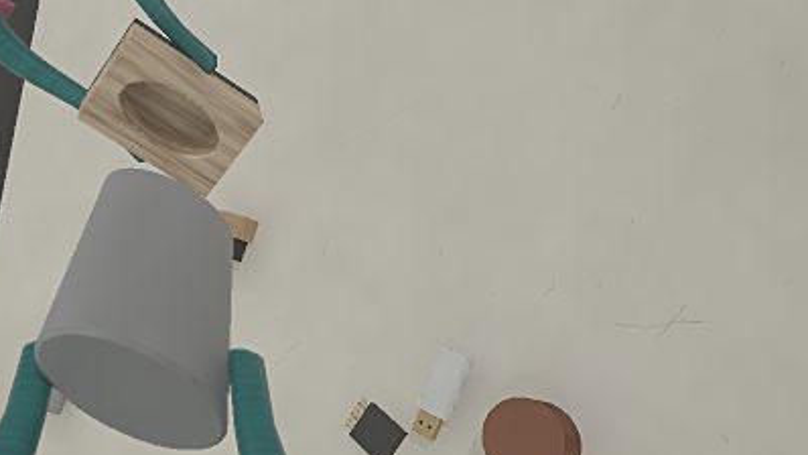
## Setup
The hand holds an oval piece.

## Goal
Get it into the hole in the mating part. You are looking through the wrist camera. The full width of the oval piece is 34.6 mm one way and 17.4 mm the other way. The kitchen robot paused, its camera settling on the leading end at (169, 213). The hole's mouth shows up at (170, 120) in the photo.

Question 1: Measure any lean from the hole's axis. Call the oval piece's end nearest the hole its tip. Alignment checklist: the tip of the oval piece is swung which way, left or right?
right
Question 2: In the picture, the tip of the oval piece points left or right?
right
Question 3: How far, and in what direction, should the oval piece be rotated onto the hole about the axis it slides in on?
3 degrees clockwise
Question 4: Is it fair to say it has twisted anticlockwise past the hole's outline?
Yes
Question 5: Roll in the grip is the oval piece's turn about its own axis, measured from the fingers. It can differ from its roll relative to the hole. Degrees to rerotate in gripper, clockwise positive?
-28°
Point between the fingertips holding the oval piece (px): (144, 351)
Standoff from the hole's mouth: 63.9 mm
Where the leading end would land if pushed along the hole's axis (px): (170, 120)
